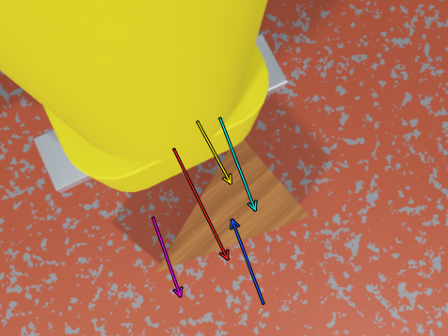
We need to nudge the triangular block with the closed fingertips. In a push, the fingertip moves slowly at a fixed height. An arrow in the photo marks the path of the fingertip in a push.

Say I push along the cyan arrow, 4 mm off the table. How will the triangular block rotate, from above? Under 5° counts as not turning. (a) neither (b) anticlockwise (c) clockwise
c
